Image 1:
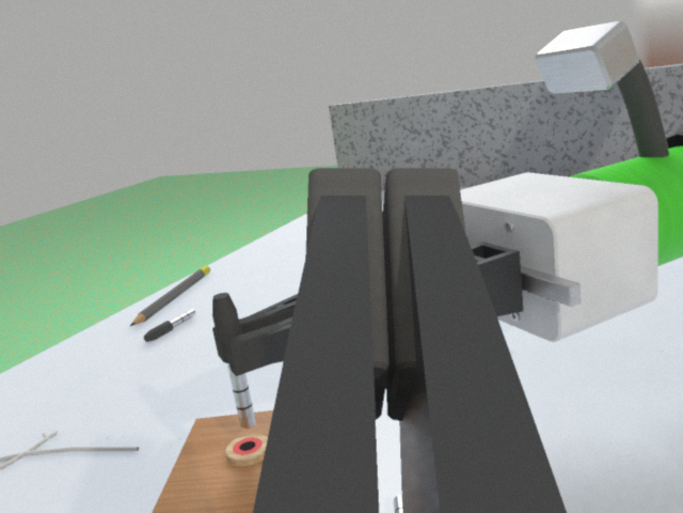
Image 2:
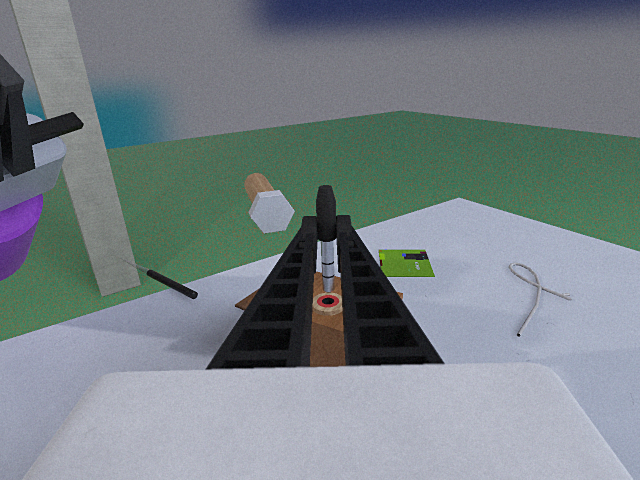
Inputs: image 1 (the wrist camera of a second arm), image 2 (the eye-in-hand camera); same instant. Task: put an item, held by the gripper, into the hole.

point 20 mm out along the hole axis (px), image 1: [238, 401]
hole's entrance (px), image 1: [247, 446]
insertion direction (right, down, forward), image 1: [0.14, 0.95, 0.29]
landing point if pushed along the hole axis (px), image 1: [252, 443]
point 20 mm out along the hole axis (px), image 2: [326, 268]
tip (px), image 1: [248, 425]
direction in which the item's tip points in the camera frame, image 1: [0.14, 0.95, 0.29]
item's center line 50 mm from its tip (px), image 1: [223, 309]
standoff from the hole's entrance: 8.0 mm
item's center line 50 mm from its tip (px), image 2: [325, 198]
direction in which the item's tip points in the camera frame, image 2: [0.03, 0.91, 0.41]
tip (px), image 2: [328, 290]
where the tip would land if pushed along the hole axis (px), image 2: [329, 303]
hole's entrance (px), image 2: [328, 301]

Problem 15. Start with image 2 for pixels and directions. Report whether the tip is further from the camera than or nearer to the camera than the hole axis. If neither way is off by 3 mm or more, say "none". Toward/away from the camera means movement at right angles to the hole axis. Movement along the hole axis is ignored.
none

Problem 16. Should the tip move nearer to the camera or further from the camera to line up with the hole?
further
